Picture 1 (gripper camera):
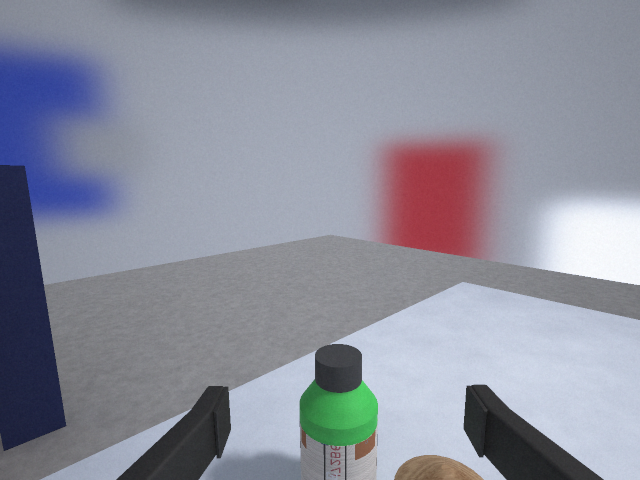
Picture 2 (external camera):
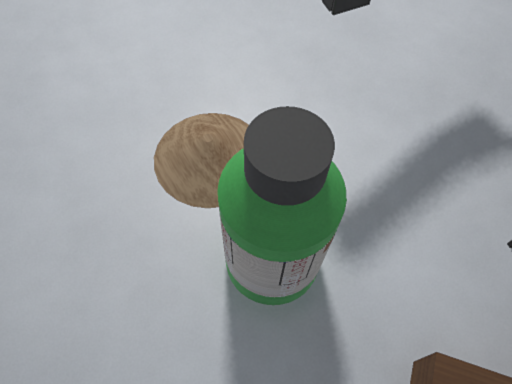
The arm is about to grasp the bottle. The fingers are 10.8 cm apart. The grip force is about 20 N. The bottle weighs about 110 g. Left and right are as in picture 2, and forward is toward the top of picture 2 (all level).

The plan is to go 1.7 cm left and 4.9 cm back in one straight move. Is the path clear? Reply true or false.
true
